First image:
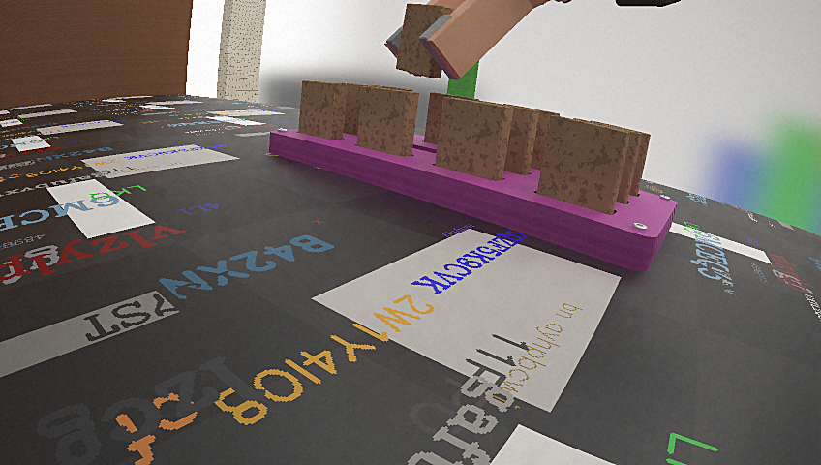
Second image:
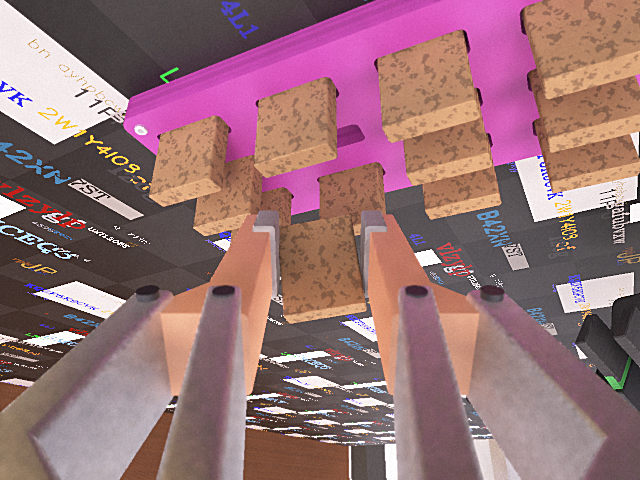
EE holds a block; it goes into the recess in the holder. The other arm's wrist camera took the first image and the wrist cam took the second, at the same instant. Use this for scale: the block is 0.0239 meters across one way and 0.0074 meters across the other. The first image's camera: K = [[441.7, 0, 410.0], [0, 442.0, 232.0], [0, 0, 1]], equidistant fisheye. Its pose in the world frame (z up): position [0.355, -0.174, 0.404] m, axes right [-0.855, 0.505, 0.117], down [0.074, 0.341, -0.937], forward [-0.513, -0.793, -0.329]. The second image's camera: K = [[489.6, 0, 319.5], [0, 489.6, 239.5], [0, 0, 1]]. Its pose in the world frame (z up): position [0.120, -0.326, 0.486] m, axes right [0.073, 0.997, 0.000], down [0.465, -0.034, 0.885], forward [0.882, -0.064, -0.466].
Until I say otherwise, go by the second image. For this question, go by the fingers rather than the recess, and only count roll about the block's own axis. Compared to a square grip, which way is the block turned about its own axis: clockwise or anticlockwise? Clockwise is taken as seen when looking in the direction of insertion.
Anticlockwise

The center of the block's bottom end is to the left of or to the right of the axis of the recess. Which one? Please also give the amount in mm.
Left, 3.9 mm

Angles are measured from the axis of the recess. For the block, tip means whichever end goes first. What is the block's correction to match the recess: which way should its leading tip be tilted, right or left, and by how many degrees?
Right, 6 degrees

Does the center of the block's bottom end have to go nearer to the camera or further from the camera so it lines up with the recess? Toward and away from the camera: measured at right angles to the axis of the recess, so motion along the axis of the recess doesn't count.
Nearer

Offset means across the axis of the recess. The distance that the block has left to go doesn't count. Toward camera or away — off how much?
2.8 mm away from the camera.

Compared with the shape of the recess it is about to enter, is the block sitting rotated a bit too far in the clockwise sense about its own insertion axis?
Yes

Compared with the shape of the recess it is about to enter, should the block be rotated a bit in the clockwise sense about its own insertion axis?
No

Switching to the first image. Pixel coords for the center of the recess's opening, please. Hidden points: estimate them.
(418, 147)

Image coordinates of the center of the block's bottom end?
(417, 73)

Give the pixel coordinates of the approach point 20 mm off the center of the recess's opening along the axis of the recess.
(424, 101)

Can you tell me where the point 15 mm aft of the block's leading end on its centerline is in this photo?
(423, 39)

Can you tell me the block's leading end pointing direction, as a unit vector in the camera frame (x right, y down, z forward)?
[-0.17, 0.89, 0.42]

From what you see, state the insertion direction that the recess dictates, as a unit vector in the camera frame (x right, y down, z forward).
[-0.12, 0.94, 0.33]

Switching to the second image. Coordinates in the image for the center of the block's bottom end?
(315, 225)

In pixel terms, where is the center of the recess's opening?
(326, 141)

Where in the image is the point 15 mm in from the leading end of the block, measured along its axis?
(320, 268)

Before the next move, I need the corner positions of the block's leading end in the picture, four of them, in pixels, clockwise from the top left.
(276, 227), (350, 213), (353, 224), (281, 237)

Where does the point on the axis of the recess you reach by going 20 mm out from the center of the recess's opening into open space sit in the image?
(327, 190)

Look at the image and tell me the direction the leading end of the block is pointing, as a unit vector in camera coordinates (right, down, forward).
[-0.11, -0.88, 0.46]

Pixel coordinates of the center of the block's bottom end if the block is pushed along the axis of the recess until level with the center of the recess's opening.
(315, 147)

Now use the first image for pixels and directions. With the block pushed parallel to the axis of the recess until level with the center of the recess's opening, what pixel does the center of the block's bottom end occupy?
(408, 145)

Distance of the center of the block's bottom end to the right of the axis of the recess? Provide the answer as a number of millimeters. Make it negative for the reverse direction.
-4.3

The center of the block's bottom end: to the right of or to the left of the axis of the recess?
Left

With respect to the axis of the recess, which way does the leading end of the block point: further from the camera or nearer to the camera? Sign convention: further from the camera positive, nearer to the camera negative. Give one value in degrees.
6

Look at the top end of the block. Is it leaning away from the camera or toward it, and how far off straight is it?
Toward the camera, 6 degrees
